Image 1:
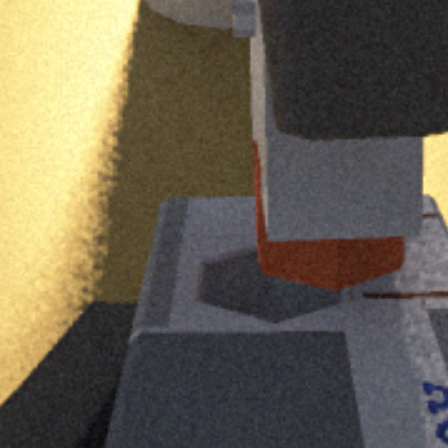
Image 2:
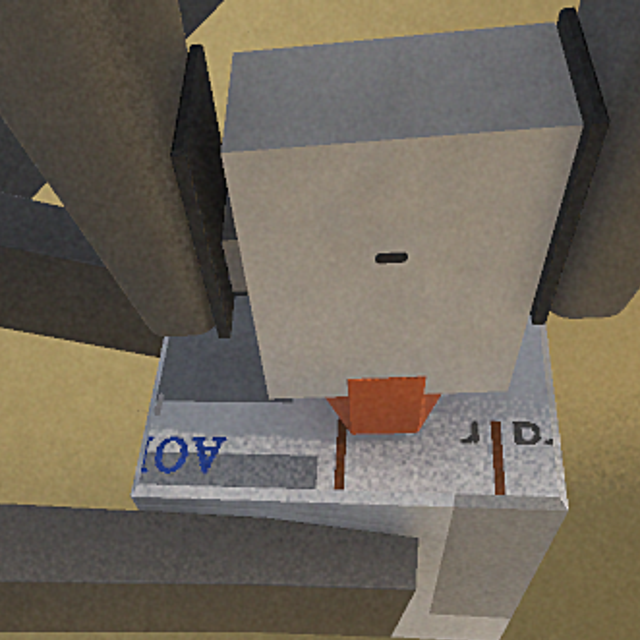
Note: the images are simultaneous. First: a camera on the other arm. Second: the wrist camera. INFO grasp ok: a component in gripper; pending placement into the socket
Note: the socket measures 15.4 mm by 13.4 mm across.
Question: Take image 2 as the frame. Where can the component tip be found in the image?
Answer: [382, 389]
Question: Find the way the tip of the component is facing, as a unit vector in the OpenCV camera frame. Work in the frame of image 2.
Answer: [0.12, 0.50, 0.86]
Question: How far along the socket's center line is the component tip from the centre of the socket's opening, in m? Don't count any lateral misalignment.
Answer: 0.0018 m
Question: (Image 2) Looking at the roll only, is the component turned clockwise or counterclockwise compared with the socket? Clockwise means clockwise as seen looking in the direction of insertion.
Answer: Counterclockwise
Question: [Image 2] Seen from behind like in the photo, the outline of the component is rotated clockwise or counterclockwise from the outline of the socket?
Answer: counterclockwise
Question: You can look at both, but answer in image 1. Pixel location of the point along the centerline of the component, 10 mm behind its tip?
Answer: [326, 154]
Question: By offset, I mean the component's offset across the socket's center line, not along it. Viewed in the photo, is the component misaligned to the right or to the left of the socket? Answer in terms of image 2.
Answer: Right
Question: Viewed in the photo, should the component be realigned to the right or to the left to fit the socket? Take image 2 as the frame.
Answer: Left
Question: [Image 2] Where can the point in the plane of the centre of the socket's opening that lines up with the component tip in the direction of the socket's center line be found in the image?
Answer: [382, 398]
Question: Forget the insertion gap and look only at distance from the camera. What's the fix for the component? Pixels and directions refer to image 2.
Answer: Move it away from the camera.
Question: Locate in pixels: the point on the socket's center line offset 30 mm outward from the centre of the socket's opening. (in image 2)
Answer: [376, 149]
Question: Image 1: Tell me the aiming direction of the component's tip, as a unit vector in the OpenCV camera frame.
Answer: [0.04, 0.96, 0.28]
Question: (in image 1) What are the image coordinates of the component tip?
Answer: [326, 254]
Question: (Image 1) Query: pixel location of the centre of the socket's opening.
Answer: [273, 278]
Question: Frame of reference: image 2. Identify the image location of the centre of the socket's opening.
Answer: [373, 365]
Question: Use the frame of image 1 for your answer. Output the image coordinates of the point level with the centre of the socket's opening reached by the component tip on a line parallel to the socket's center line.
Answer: [326, 272]
